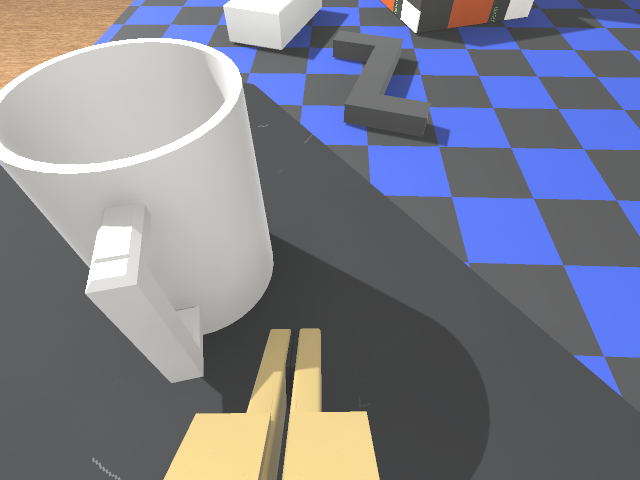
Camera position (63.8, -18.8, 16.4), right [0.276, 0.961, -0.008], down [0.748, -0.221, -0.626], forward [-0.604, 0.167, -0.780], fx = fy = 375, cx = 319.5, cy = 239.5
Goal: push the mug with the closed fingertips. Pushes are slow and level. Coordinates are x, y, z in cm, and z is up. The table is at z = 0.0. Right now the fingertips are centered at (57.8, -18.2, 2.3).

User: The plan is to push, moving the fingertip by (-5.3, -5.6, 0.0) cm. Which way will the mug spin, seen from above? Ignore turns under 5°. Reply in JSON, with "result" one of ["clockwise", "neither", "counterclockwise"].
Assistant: {"result": "clockwise"}
